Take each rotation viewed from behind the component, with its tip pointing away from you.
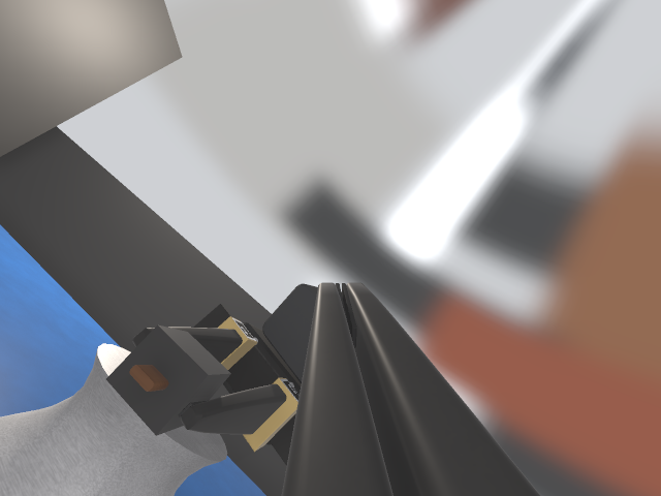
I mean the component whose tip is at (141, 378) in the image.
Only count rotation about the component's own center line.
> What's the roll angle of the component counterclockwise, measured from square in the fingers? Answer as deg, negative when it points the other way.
-8
